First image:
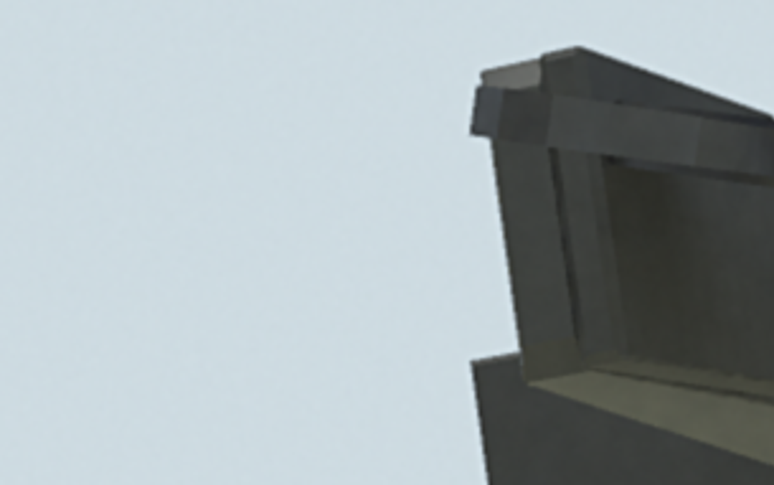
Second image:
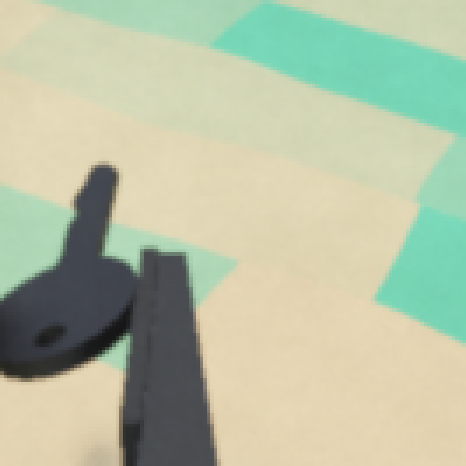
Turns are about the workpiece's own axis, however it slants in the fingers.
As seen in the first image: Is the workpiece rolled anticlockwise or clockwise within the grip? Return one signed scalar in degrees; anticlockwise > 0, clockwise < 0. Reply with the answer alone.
-19
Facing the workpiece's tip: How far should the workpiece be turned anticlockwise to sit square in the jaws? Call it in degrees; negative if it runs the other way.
19
